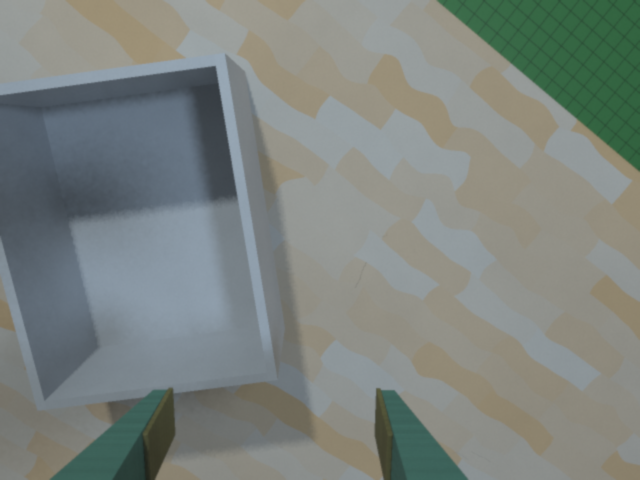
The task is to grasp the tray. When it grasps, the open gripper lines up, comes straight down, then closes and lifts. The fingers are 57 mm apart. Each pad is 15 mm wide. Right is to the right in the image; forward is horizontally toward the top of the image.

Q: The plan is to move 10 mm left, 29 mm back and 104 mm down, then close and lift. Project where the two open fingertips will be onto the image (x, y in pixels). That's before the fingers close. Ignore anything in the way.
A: (214, 352) and (329, 352)

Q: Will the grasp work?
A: No

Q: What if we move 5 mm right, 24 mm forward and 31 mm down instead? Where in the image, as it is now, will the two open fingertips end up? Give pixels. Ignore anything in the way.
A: (210, 297) and (380, 298)

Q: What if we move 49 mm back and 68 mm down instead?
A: (222, 430) and (353, 430)

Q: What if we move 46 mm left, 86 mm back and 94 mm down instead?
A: (143, 467) and (257, 467)

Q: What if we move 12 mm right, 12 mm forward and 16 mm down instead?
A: (226, 347) and (409, 348)
